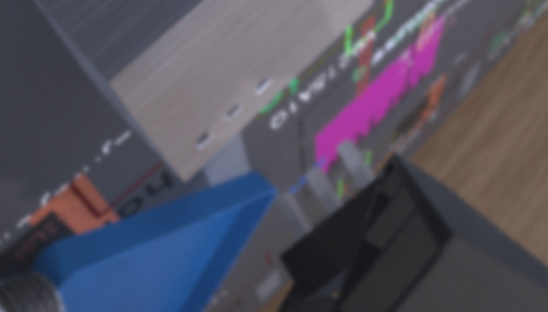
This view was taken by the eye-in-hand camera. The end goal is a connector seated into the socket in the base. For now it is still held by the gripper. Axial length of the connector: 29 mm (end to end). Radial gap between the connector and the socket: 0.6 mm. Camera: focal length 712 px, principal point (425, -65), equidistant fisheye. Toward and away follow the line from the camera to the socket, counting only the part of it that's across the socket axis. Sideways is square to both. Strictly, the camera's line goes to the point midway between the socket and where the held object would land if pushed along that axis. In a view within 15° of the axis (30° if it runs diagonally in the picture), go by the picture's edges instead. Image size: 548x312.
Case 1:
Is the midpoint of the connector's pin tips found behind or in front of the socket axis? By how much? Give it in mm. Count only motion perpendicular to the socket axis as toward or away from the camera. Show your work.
Leading end at (312, 171), socket at (234, 111)
Gap along the axis ≈ 30.8 mm
Pushed straight in, it lands at (234, 99)
Its miss has a component of 8.1 px toward the viewer
Scale that way ≈ 1.39 px/mm
Offset = 8.1 / 1.39 = 5.8 mm
So: in front, 5.8 mm
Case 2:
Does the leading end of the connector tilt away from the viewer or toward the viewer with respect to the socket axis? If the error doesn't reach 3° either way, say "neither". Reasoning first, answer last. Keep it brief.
If it were straight, the connector would be seen about 75° from end-on
It's seen about 69° from end-on
Its back end leans 75 - 69 = 6° toward the viewer, so its leading end points away from the viewer
So: away
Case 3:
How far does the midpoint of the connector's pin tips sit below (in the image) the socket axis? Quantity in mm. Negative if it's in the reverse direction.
-2.4
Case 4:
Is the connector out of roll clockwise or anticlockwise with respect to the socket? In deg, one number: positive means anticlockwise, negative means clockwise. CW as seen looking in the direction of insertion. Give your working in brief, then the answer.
Across its leading end, its midline runs from (278, 200) to (349, 140)
Matched to the socket, that would run from (267, 195) to (357, 147)
So it's rolled about 32° anticlockwise
So: +32
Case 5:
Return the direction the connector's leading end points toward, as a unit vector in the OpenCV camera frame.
[-0.54, -0.66, 0.53]
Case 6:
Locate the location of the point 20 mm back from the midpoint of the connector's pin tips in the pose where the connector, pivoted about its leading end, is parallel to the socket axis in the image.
(369, 219)
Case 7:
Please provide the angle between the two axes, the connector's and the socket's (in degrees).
18°
